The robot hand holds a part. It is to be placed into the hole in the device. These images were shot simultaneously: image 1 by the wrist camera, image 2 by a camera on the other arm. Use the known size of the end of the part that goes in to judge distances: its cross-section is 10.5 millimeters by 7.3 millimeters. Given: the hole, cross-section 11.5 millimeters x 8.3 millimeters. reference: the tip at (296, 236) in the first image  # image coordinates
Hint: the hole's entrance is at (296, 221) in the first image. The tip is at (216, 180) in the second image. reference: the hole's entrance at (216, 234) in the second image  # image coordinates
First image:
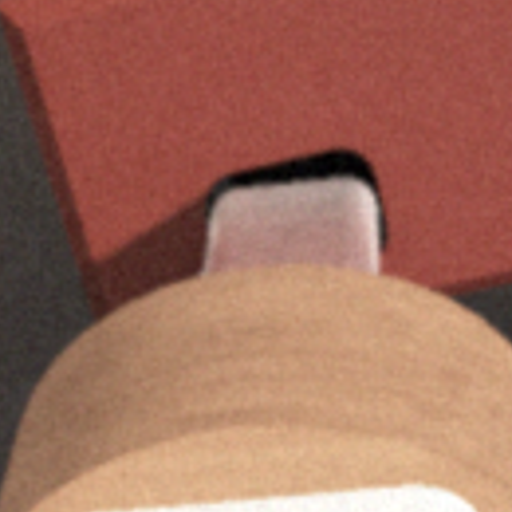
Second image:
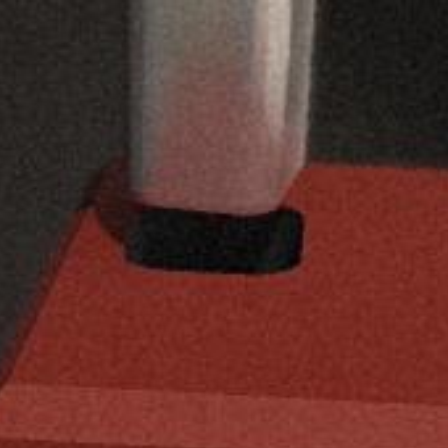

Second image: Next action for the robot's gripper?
Roll the part 7° counterclockwise, as seen from its back end. Then slide it straight in.
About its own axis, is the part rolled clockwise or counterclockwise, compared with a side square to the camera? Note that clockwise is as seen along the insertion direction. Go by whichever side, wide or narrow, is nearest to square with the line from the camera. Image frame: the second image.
Clockwise
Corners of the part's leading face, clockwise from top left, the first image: (213, 192), (368, 176), (378, 280), (227, 295)
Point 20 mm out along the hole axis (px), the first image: (289, 352)
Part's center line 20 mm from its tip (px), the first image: (287, 366)
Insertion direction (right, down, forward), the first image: [0.04, -0.61, 0.79]
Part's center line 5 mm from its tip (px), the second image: (220, 66)
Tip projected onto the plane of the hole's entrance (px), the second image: (215, 234)
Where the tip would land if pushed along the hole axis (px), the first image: (297, 221)
